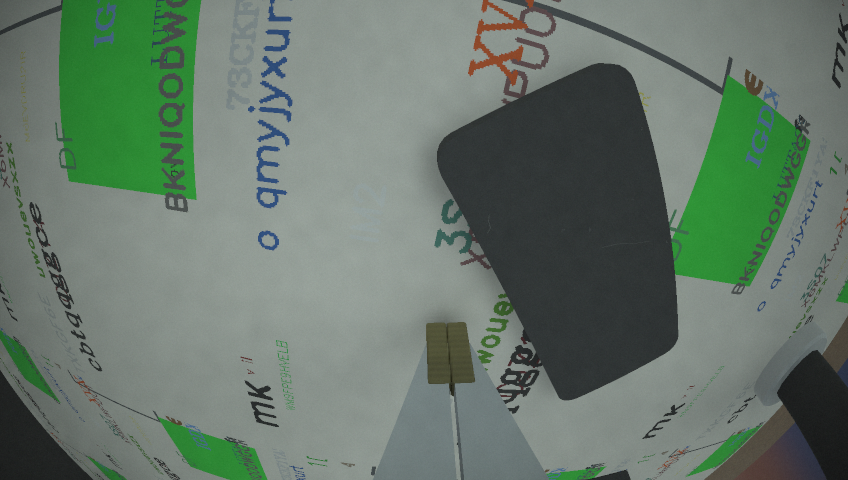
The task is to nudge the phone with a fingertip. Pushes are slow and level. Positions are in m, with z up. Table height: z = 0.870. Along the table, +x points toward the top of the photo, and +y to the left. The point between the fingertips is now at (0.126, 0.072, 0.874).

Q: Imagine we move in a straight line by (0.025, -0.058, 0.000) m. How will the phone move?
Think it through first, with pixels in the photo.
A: The push goes from (445, 330) to (591, 276).
In the photo, it goes mostly right.
The center of mass is at (594, 272).
The push's line passes through the center of mass.
Pushing right, through the center of mass, slides it with almost no turn.
Answer: It slides along with almost no turn.

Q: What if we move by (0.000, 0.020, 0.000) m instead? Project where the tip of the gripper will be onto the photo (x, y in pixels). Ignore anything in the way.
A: (397, 330)

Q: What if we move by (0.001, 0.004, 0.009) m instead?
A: (438, 344)

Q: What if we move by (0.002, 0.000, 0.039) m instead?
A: (453, 404)
